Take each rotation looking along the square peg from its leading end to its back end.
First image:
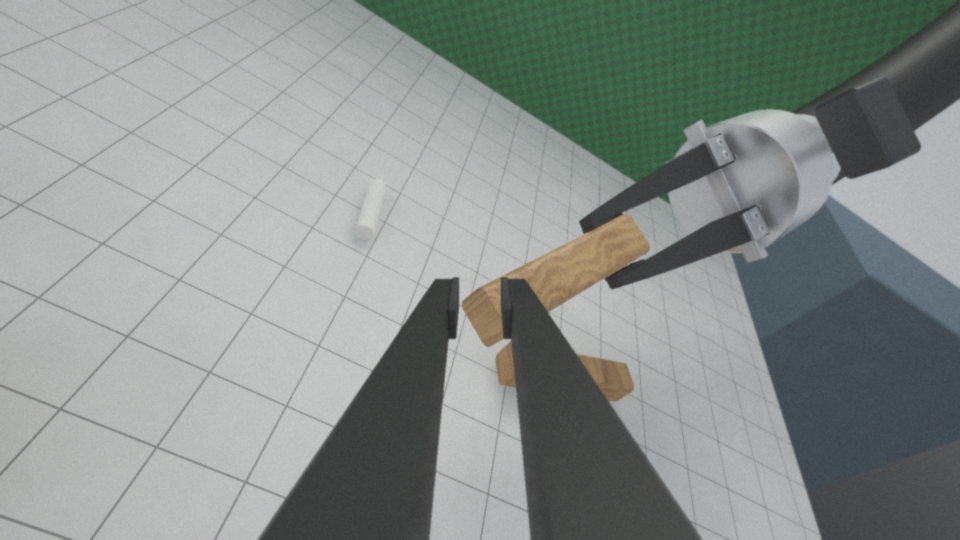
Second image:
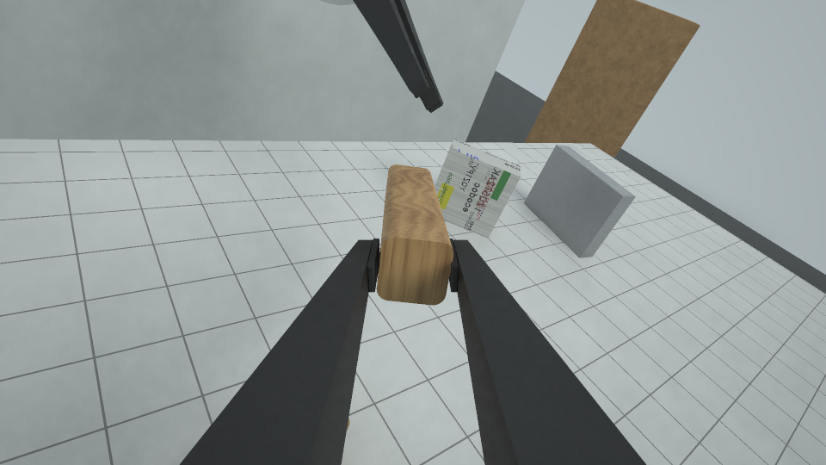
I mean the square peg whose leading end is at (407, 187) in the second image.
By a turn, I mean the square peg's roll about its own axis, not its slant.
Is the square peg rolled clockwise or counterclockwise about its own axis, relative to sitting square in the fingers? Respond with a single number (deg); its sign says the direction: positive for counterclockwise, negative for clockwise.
7.9
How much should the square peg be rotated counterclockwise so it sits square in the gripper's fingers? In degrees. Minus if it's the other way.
-7.9
